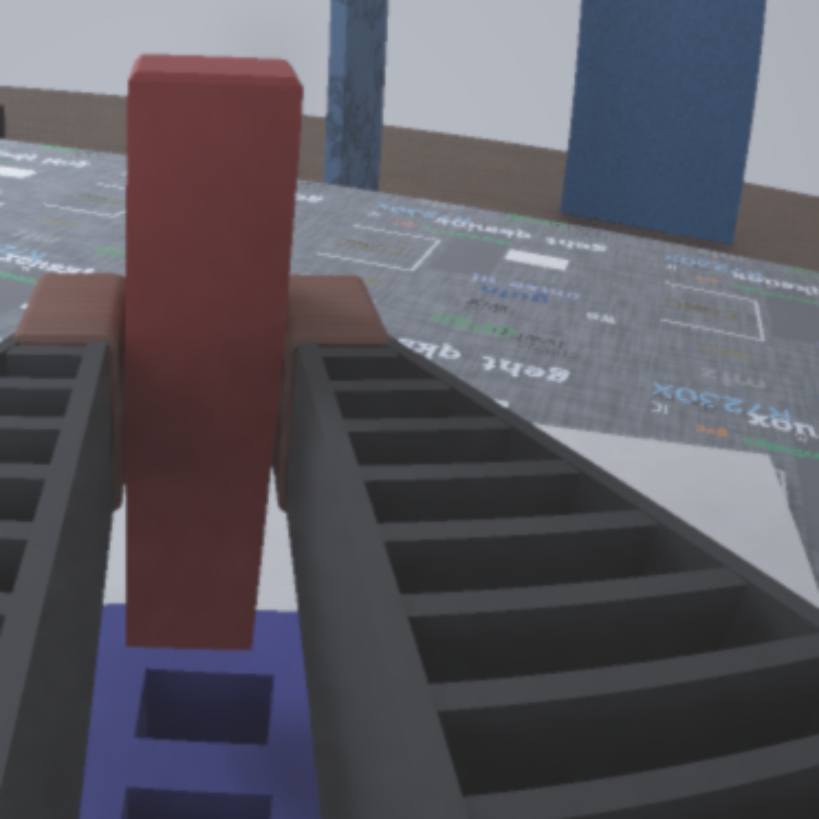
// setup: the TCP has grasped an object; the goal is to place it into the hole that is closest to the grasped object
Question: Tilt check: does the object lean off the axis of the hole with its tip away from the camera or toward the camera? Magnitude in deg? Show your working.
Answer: If it were straight, the object would be seen about 47° from end-on
It's seen about 45° from end-on
Its back end leans 47 - 45 = 2° toward the camera, so its tip points away from the camera
Answer: away, 2°
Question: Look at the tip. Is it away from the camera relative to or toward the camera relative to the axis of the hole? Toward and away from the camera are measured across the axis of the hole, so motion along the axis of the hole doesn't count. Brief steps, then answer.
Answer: Tip at (189, 623), hole at (206, 706)
Gap along the axis ≈ 8.5 mm
Pushed straight in, it lands at (188, 672)
Its miss has a component of 33.6 px away from the camera
Scale that way ≈ 5.8 px/mm
Offset = 33.6 / 5.8 = 5.8 mm
Answer: away
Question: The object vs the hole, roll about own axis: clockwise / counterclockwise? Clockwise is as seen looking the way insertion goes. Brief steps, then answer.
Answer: Across its tip, its midline runs from (134, 621) to (243, 624)
Matched to the hole, that would run from (134, 618) to (243, 626)
So it's rolled about 4° counterclockwise
Answer: counterclockwise
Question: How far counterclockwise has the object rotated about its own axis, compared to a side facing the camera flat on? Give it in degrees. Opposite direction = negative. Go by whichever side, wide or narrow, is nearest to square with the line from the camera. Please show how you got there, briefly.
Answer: Across its tip, its midline runs from (134, 621) to (243, 624)
Square to the camera, that would run from (134, 619) to (243, 625)
So it's rolled about 2° counterclockwise
Answer: 2
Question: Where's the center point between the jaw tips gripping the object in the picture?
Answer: (200, 355)
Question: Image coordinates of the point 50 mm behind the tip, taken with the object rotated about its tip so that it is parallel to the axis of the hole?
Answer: (192, 216)
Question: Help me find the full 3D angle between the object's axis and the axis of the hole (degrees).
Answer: 3°
